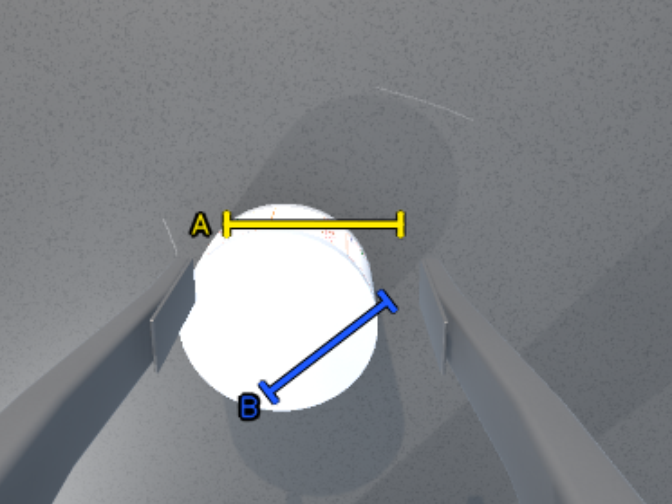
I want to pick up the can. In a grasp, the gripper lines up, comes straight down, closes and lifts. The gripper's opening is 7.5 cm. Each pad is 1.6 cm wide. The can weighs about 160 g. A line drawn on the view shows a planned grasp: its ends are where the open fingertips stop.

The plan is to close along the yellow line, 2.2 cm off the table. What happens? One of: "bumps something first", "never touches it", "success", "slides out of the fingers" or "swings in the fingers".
bumps something first
